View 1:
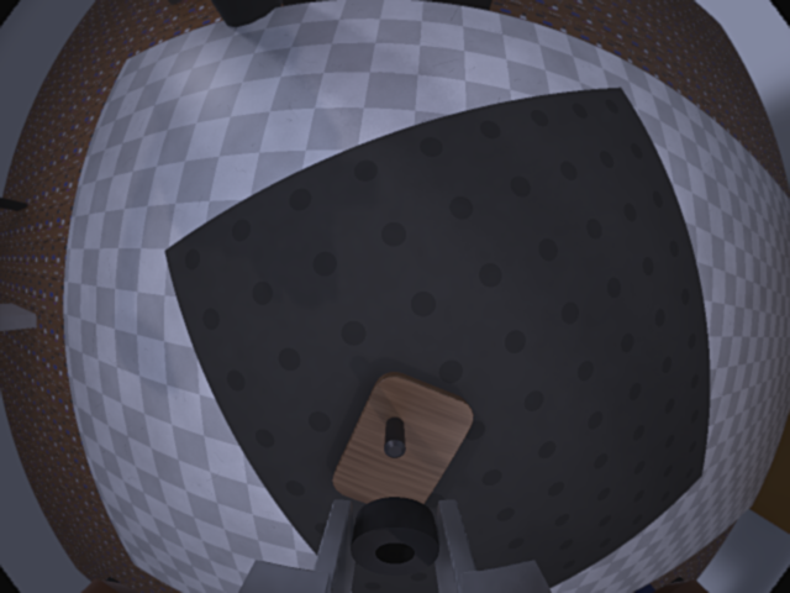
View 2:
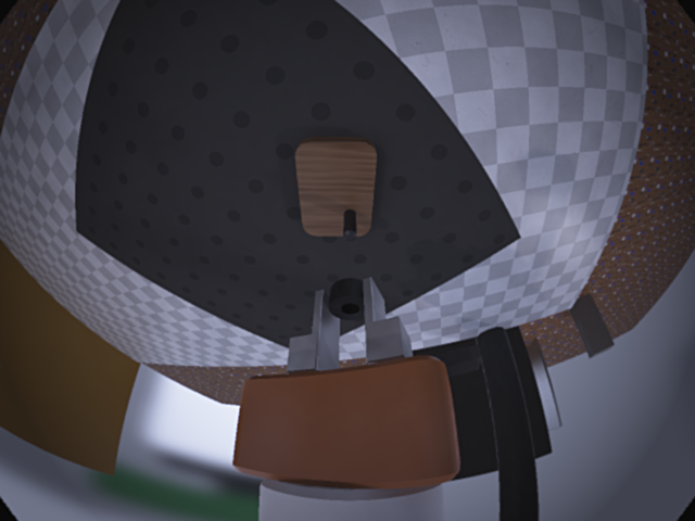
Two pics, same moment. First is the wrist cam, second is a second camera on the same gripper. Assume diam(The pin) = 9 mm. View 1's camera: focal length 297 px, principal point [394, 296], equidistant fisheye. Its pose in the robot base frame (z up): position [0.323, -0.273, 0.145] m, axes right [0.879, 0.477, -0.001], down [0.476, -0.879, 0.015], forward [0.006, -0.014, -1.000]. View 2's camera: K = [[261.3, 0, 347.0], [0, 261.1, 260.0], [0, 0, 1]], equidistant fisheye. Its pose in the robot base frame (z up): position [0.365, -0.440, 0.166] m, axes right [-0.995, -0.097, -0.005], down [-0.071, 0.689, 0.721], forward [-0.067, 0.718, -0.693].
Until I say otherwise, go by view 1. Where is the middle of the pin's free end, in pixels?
[394, 451]
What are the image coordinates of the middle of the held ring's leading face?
[395, 523]
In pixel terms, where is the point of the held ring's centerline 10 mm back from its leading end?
[395, 548]
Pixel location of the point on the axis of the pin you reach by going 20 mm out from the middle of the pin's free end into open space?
[394, 479]
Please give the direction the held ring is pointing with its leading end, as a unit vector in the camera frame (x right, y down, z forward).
[0.00, -0.05, 1.00]
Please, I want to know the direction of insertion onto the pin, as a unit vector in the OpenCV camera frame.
[0.00, -0.02, 1.00]
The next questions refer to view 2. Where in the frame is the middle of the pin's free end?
[350, 237]
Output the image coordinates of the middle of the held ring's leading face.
[350, 291]
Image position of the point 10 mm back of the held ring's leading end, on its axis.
[350, 306]
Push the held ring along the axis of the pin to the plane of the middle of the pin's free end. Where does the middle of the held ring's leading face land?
[350, 238]
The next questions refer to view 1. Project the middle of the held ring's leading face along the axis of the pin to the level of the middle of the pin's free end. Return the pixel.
[395, 450]
